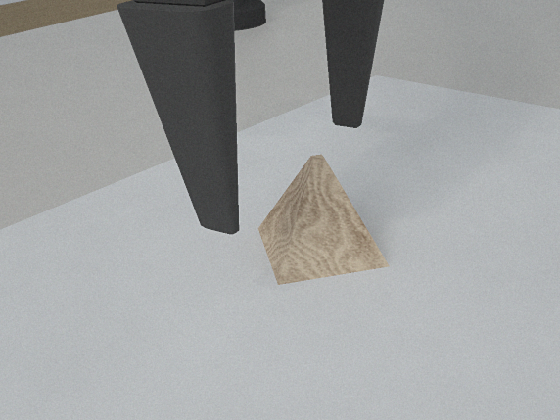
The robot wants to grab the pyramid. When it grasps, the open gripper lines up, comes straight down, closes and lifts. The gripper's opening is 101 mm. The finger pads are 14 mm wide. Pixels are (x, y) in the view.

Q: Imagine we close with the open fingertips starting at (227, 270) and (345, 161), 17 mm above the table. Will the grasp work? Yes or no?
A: No
